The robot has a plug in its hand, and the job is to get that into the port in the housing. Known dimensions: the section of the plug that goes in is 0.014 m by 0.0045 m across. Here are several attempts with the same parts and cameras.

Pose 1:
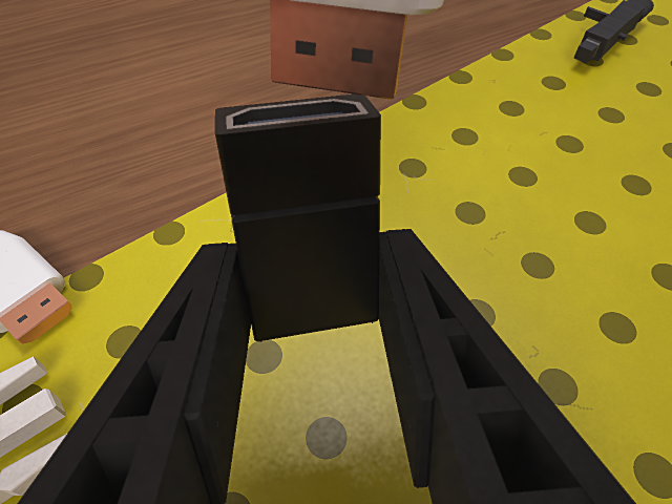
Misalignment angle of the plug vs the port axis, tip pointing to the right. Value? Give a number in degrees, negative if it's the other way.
-6
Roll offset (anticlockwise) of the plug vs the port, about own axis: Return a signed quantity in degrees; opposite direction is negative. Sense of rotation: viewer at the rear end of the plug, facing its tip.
-24
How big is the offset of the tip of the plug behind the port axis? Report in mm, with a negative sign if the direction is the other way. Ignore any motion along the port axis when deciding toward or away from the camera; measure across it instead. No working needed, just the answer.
1
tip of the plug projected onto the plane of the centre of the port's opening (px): [336, 107]
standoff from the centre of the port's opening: 3 mm

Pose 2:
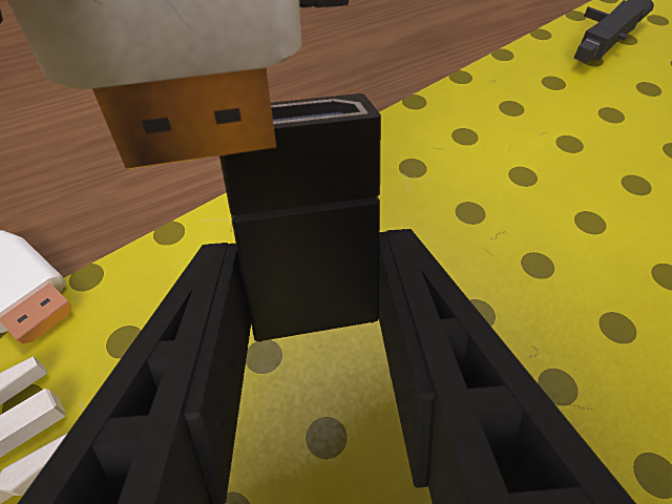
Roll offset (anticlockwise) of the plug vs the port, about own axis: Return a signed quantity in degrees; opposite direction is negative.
1
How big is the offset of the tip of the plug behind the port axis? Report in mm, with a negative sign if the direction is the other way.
-9
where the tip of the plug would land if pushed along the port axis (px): [203, 153]
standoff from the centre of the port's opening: 1 mm

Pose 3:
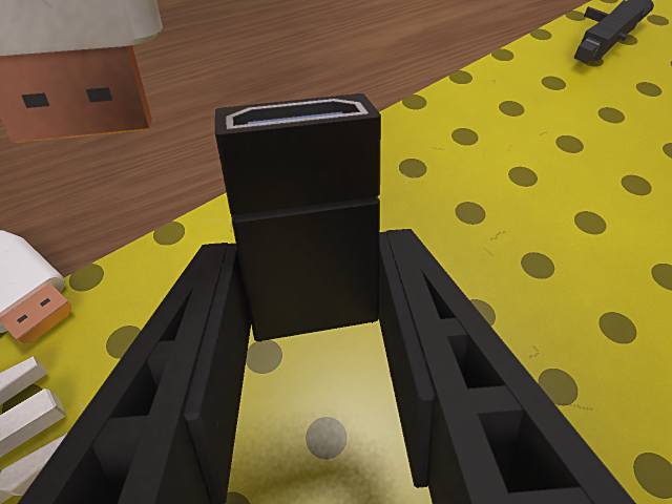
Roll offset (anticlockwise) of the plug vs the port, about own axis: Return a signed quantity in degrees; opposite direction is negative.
-1
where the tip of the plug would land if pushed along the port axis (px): [88, 132]
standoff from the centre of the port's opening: 0 mm
